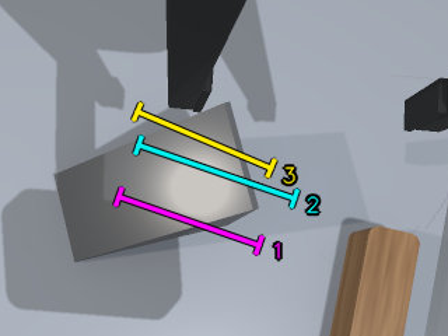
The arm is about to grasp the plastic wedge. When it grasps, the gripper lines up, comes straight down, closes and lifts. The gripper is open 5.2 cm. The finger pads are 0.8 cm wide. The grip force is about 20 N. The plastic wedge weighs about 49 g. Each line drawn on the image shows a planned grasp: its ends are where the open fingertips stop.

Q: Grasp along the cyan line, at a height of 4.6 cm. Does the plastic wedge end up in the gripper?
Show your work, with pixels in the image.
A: Open fingertips: [138, 145] and [294, 198]
Way in: clear.
Between the pads: nothing. They close 0.3 cm short of it.
Answer: No.
